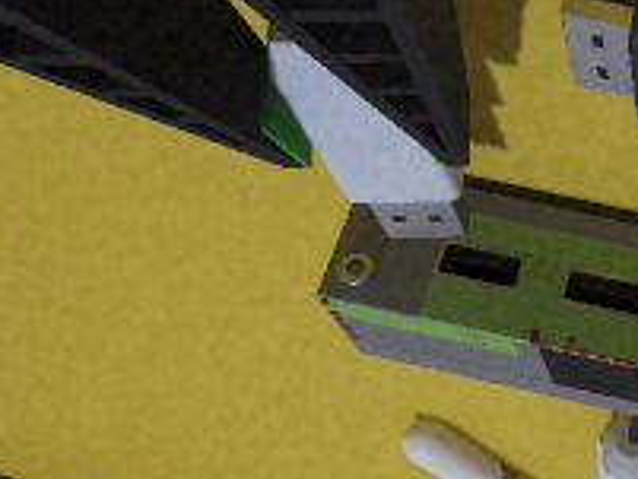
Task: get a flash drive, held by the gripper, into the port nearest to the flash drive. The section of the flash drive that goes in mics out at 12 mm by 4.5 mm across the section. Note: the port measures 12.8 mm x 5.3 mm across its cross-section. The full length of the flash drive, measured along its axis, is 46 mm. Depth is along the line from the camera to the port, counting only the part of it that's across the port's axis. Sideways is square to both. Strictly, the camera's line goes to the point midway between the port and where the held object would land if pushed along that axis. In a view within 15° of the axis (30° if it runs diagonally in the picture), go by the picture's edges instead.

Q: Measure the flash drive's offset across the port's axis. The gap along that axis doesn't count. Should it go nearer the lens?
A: Yes
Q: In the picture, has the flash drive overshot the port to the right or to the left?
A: It has overshot to the left.
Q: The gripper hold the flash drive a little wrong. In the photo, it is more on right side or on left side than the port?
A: Left side
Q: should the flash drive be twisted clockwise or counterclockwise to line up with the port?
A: clockwise
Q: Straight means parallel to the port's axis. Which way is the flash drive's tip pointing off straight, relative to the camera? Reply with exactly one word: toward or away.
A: toward
